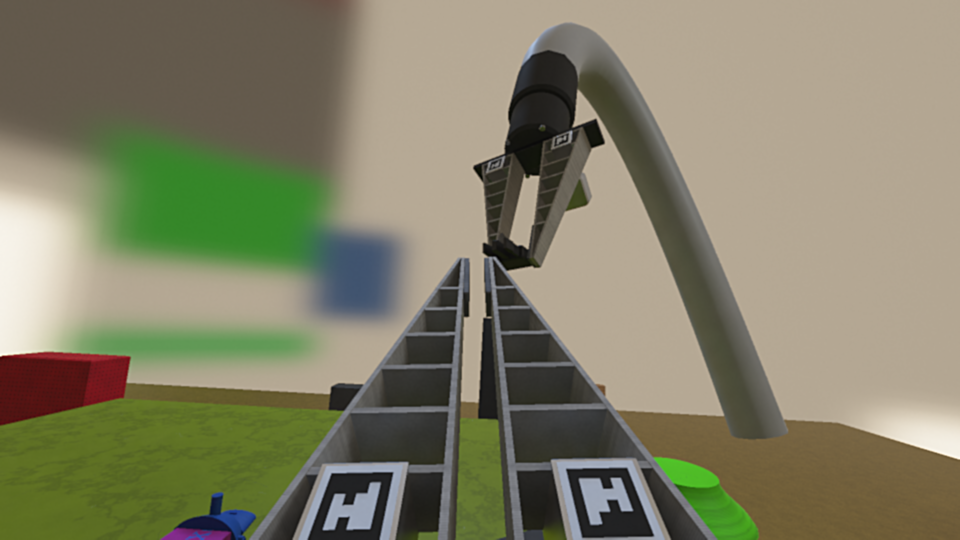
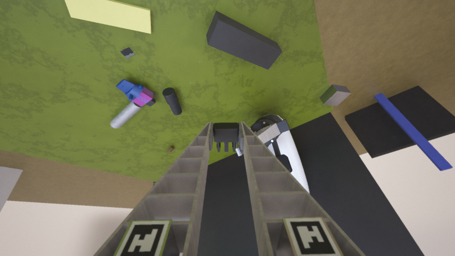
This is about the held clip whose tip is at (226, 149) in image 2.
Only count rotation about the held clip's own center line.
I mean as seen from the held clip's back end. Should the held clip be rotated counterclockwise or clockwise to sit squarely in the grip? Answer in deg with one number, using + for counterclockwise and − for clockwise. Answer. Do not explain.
0.0
